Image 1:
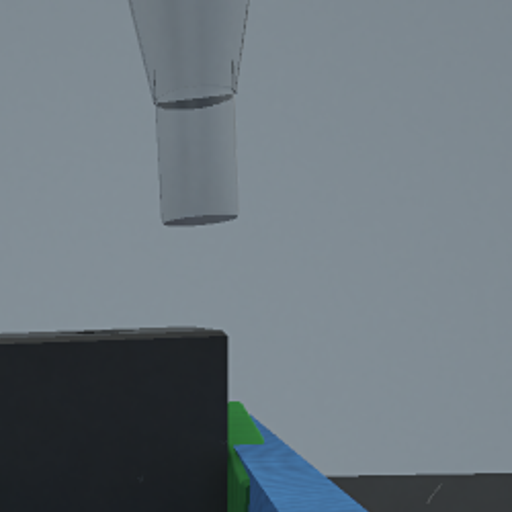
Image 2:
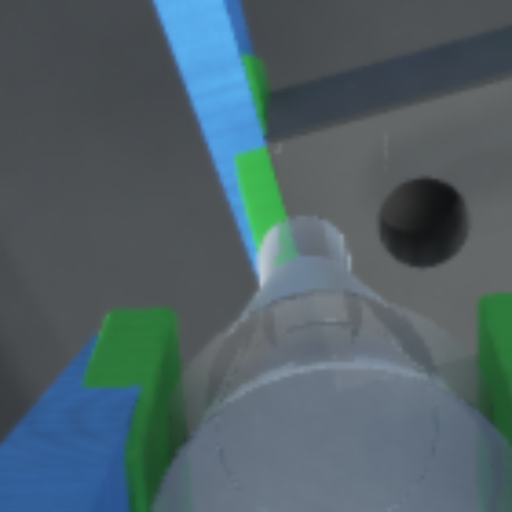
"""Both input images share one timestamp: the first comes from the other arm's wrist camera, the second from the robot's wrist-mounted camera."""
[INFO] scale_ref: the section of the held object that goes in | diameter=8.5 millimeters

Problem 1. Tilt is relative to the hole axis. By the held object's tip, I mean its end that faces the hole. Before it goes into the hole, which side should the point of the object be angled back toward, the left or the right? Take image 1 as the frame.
It should be angled back toward the left.
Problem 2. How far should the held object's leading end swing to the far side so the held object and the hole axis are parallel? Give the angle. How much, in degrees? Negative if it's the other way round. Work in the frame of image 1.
1.5
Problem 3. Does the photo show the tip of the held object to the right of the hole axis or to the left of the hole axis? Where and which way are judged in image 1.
Right
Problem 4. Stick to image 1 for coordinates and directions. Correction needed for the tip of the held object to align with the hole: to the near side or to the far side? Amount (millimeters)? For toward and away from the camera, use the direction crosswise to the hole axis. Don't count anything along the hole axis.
Far side, 2 mm
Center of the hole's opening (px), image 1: (97, 332)
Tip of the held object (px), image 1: (200, 220)
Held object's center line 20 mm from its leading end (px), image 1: (191, 23)
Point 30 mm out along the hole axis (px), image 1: (88, 53)
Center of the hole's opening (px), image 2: (423, 223)
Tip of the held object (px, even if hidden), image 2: (303, 258)
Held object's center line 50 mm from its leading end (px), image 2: (338, 509)
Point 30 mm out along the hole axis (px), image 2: (451, 324)
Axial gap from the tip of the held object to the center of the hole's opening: 12 mm
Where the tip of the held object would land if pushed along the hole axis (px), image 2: (303, 223)
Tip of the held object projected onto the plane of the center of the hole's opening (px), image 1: (200, 329)
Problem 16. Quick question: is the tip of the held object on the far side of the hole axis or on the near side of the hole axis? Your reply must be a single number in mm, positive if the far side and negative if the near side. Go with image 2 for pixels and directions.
-2
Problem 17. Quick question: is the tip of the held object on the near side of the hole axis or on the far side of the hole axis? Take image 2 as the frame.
Near side
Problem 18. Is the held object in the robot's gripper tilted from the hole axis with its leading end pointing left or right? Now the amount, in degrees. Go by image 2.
Left, 2.4°
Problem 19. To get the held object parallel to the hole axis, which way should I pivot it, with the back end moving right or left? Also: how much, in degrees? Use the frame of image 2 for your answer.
Left, 2.4°
